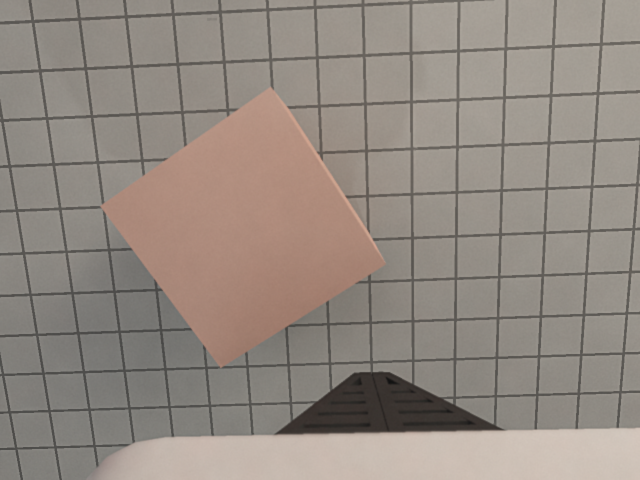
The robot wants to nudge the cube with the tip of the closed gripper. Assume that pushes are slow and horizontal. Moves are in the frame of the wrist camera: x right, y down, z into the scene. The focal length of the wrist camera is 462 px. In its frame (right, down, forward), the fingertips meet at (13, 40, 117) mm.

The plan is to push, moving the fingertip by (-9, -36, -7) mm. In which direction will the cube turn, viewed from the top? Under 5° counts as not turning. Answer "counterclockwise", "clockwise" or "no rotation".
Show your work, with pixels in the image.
The push goes from (371, 400) to (337, 259).
In the image, it goes mostly up.
The center of mass is at (258, 220). Projected to the push's height, it's at (251, 228).
The push's line passes right of the center of mass.
Pushing up, right of the center of mass, turns it counterclockwise.
Answer: counterclockwise

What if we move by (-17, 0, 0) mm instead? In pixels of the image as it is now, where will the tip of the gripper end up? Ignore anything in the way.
(303, 400)

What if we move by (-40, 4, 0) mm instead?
(211, 414)

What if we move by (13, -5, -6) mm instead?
(427, 388)

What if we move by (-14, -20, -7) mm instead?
(315, 324)

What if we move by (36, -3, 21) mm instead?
(485, 366)
